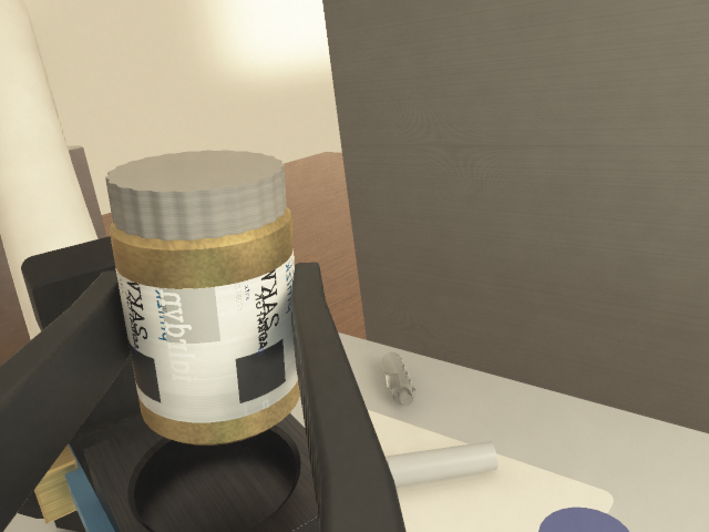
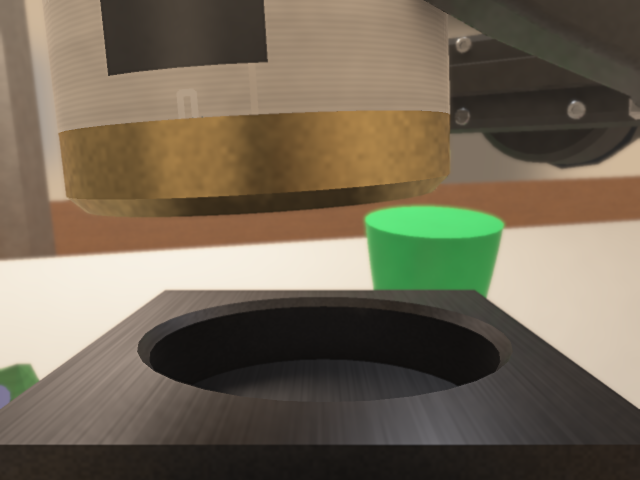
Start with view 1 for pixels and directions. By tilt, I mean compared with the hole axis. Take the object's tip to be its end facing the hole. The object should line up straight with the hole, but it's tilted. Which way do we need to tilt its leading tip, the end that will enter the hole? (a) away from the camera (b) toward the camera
a
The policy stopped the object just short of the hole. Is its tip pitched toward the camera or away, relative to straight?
Its tip is pitched toward the camera.
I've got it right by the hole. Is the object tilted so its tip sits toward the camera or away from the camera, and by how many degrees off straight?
Tip toward the camera, 3°
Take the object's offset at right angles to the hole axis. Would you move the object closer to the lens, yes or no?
Yes
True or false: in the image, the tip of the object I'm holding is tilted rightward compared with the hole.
False
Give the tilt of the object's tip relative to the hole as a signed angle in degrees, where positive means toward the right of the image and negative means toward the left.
-2°
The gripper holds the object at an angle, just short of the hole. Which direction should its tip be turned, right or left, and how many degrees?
Right, 2 degrees
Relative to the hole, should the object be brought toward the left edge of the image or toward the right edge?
It should be brought toward the left edge.
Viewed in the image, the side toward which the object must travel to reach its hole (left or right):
Left
